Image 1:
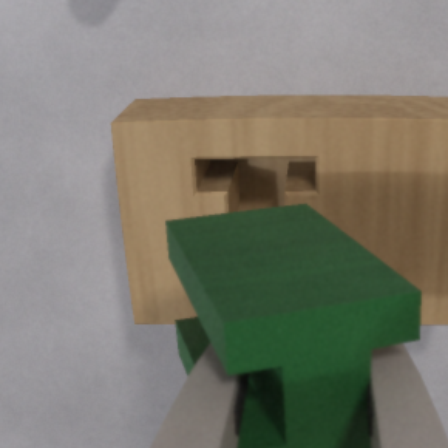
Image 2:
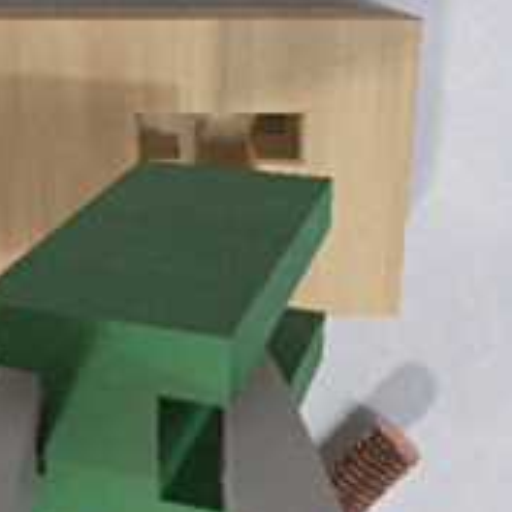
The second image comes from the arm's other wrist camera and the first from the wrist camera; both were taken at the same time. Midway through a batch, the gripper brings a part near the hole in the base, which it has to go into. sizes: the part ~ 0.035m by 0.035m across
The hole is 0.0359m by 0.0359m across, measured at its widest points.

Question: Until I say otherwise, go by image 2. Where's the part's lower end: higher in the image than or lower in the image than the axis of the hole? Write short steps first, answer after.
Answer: Tip at [233, 259], hole at [219, 193]
Gap along the axis ≈ 45.0 mm
Pushed straight in, it lands at [219, 198]
Its miss has a component of 5.0 px toward the bottom of the picture
Scale that way ≈ 4.3 px/mm
Offset = 5.0 / 4.3 = 1.2 mm
Answer: lower

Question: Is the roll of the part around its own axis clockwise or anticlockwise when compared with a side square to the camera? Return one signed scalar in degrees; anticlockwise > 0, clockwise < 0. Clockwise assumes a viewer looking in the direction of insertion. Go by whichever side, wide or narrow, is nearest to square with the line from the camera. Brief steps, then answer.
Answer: Across its tip, its midline runs from [143, 247] to [328, 270]
Square to the camera, that would run from [156, 202] to [310, 316]
So it's rolled about 32° anticlockwise
Answer: 32

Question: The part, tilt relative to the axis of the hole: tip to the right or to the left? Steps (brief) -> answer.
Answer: Tip at [233, 259]
50 mm back along its center line: [132, 392]
If it were straight, that would be at [259, 371]
The difference has a component of 125.2 px to the left
At about 7.26 px/mm, that's 125.2 / 7.26 = 17.2 mm
Its tail end leans asin(17.2 / 50) = 20° that way, so its tip points to the right
Answer: right

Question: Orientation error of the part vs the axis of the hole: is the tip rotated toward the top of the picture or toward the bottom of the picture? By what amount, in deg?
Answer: 5° up

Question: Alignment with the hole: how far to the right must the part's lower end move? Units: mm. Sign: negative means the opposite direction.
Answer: 0.0

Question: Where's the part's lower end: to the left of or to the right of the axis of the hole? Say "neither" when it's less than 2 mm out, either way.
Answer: neither

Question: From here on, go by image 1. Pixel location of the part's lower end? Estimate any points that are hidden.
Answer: [241, 279]

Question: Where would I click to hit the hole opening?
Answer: [256, 216]

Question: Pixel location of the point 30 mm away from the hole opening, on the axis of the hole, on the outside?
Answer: [247, 258]

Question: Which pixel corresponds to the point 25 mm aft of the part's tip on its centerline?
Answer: [269, 318]

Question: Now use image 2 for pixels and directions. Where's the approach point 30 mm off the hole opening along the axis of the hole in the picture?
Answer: [227, 230]

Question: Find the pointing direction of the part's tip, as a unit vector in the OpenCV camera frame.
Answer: [0.34, -0.39, 0.85]

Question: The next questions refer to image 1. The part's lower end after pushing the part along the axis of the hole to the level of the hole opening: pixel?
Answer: [256, 212]
